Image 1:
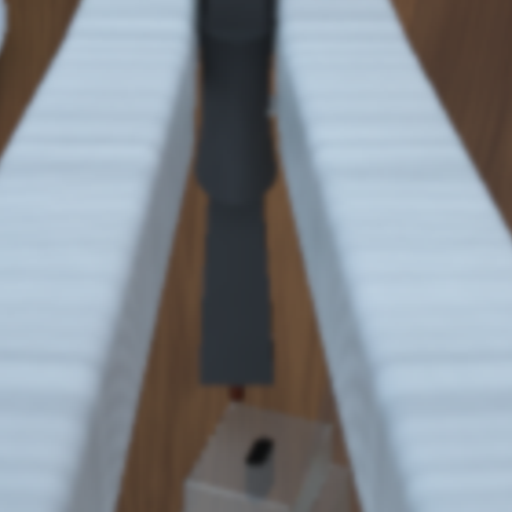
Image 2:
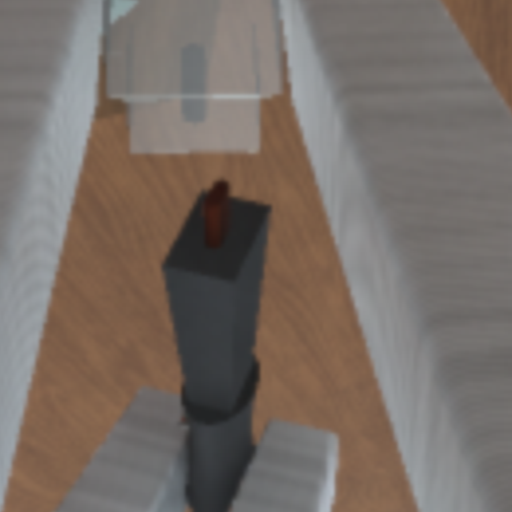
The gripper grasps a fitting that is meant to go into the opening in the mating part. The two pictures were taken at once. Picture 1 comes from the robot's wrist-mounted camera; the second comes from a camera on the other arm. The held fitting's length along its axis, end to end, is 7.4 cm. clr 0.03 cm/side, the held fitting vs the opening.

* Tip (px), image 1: (237, 389)
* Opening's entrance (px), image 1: (260, 451)
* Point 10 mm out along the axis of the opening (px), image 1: (259, 376)
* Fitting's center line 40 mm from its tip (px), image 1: (236, 14)
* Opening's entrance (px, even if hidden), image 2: (194, 106)
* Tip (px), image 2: (216, 193)
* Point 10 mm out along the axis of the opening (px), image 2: (196, 194)
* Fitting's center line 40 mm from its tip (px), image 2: (222, 476)
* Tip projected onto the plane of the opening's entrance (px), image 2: (215, 115)
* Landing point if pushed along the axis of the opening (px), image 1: (238, 455)
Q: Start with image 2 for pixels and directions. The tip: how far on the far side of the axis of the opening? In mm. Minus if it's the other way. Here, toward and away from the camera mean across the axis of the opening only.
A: -1
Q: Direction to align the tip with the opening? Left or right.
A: Left
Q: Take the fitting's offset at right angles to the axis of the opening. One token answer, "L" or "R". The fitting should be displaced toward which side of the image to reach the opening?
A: L
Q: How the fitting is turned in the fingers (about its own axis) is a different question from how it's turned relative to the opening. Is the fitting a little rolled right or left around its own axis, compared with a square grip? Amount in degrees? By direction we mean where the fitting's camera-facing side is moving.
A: Unclear from this view: somewhere between 5° left and 25° right. A closer look or another angle would help.
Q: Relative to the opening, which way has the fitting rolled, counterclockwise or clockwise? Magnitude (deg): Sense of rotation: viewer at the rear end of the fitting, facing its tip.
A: Can't tell exactly from this view: probably between 2° counterclockwise and 32° counterclockwise. A closer look or another angle would help.
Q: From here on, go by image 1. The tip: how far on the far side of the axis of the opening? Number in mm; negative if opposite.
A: -1
